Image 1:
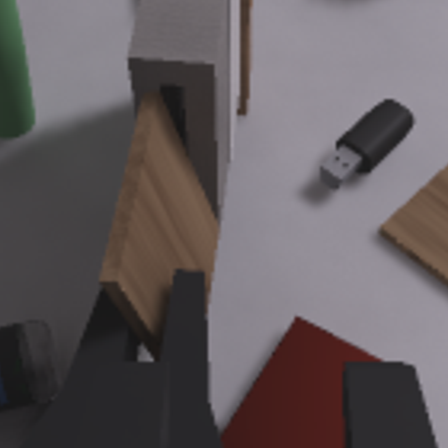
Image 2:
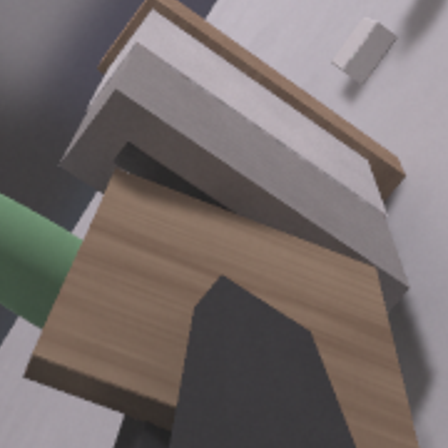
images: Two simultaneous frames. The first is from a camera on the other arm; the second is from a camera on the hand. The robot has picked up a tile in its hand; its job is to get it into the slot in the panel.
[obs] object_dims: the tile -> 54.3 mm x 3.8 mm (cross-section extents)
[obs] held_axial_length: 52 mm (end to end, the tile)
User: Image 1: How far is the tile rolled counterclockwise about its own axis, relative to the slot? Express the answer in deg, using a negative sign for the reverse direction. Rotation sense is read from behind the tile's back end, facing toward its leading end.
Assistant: 15
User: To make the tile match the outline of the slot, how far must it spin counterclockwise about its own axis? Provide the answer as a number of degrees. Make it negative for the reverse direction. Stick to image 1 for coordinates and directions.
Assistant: -15
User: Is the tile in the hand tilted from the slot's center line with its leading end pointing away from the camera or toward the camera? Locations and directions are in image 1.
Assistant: Away
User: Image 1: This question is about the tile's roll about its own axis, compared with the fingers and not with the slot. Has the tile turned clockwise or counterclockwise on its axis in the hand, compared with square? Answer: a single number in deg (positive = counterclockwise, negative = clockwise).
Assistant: 14
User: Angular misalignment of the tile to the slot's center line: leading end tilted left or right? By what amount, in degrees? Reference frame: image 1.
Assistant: Right, 1 degree
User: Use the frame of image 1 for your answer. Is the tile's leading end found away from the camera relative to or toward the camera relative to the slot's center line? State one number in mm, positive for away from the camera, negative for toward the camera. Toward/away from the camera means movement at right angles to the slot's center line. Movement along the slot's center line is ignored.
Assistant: -0.4
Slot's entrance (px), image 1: (178, 160)
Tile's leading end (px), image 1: (185, 166)
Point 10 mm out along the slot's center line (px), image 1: (172, 192)
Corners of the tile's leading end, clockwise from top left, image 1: (143, 91), (159, 90), (220, 228), (207, 228)
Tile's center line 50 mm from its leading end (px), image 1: (153, 338)
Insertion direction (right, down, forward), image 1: [0.08, -0.85, 0.53]
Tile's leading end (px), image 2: (243, 226)
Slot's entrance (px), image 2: (237, 229)
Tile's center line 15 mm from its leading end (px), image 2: (240, 270)
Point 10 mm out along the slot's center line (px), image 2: (236, 258)
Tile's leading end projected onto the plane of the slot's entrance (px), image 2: (243, 221)
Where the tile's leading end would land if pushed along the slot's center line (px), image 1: (186, 161)
